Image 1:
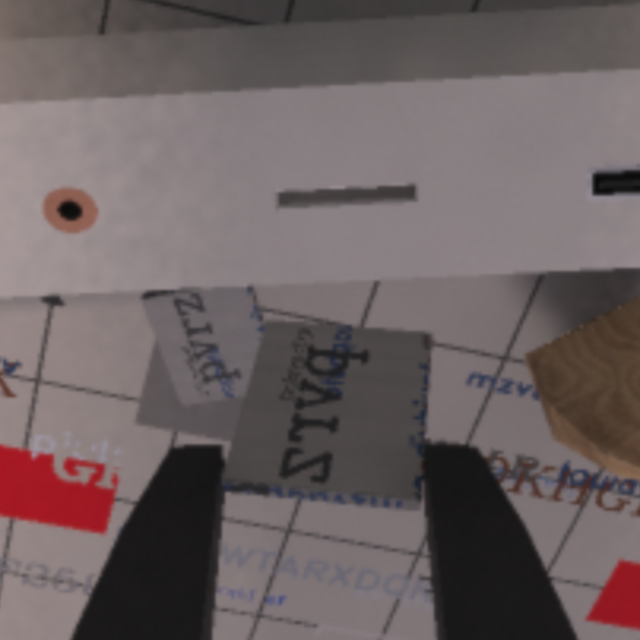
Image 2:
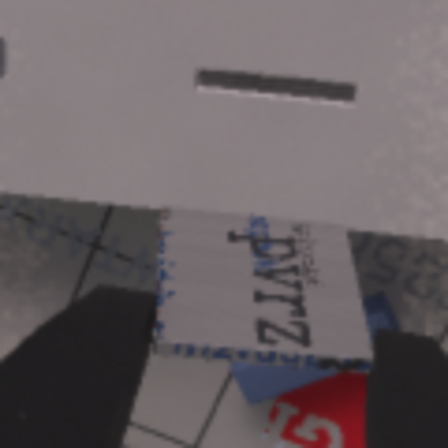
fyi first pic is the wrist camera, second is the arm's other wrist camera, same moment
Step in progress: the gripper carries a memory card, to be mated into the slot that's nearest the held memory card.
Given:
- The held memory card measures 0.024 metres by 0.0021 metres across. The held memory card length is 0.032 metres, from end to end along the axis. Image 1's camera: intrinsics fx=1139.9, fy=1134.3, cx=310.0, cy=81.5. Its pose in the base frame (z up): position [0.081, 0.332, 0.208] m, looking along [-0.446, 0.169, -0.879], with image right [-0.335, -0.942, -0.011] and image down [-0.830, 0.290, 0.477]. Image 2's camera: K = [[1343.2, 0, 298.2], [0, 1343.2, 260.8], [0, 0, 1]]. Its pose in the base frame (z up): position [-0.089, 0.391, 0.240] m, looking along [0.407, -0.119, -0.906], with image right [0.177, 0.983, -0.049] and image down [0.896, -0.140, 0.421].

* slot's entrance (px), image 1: x=346, y=196
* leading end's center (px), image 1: x=349, y=330
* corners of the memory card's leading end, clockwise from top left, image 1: x=267, y=318, x=432, y=331, x=432, y=343, x=267, y=330
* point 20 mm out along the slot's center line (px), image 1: x=348, y=265
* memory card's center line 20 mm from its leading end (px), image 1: x=331, y=426
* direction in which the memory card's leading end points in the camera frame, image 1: [0.14, -0.42, 0.89]
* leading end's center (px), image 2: x=252, y=221
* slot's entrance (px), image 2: x=276, y=86
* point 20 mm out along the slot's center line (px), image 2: x=267, y=129
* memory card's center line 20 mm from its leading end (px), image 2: x=259, y=300
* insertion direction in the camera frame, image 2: [0.05, -0.42, 0.91]
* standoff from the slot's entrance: 42 mm
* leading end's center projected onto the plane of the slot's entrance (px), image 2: x=273, y=117
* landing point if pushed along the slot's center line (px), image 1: x=344, y=173

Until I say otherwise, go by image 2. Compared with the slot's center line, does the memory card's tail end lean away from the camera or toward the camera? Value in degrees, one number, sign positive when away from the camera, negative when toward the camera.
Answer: 3

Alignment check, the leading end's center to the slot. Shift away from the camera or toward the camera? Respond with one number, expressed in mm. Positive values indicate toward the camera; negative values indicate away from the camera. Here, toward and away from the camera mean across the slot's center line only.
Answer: 5

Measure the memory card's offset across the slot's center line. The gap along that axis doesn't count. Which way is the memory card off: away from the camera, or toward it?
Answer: away

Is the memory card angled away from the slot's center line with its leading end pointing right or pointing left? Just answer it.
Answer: left

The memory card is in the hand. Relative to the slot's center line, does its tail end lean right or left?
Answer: right

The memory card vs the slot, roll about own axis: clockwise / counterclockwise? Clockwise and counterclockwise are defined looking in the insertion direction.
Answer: clockwise
